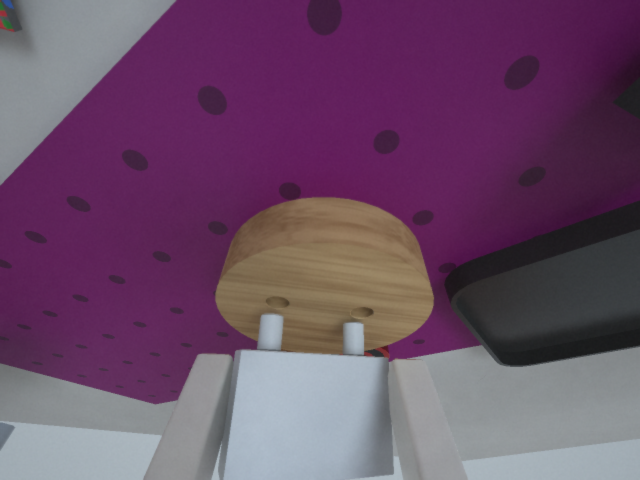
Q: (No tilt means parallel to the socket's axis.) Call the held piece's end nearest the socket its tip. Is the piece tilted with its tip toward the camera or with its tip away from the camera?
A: It's tilted 20° with its tip toward the camera.

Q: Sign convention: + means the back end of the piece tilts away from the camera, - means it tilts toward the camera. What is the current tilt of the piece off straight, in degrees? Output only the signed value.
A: +20

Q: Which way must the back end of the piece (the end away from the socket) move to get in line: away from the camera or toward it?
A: Toward it

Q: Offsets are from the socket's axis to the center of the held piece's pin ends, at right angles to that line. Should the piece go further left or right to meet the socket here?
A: right

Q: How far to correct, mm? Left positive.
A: -2.2 mm

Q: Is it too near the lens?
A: No

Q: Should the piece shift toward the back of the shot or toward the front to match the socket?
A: Toward the front
